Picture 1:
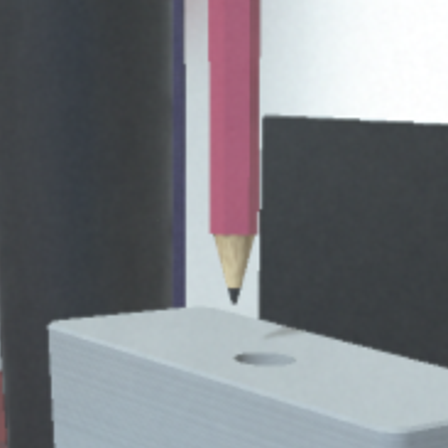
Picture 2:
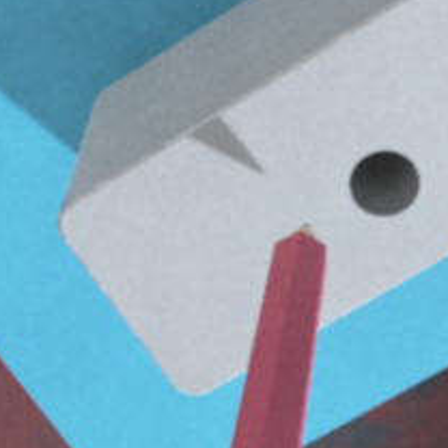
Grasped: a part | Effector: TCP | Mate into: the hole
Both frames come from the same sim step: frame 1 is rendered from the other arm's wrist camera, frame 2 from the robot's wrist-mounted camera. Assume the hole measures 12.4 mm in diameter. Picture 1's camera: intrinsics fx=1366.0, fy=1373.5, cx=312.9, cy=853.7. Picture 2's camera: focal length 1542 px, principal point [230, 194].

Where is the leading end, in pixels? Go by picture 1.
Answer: [234, 304]
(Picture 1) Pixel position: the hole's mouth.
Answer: [264, 359]
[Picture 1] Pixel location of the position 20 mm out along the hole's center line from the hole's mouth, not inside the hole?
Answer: [267, 247]
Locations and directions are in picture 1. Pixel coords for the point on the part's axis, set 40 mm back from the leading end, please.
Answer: [234, 75]
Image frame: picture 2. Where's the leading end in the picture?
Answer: [305, 226]
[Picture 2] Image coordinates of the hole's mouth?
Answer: [384, 183]
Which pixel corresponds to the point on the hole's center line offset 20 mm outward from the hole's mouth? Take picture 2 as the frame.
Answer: [393, 230]
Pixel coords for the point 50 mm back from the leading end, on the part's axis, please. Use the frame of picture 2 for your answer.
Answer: [280, 368]
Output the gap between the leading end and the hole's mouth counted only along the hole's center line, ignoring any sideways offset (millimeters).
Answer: 7.7 mm
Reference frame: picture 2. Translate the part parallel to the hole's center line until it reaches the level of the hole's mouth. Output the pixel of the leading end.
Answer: [304, 209]
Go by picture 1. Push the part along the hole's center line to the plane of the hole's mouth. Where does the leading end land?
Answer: [233, 344]
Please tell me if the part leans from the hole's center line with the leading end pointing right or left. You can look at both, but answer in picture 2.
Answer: right
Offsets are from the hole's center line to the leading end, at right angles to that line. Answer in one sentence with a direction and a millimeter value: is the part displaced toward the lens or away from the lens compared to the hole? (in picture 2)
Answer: It is displaced 2.9 mm away from the lens.
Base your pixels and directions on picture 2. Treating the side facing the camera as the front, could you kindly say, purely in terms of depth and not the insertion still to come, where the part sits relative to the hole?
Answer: Behind it
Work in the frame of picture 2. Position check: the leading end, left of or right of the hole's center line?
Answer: left
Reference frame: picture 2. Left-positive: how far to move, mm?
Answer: -14.3 mm
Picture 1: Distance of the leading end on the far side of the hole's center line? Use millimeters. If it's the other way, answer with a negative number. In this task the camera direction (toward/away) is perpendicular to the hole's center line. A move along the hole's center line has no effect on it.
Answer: 13.2
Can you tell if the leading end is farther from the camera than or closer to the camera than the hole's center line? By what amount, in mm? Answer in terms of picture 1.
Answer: farther, 13.2 mm
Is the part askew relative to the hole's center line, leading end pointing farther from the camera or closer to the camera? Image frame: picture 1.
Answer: closer
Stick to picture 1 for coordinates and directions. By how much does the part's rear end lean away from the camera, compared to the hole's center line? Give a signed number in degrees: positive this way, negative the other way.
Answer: 5
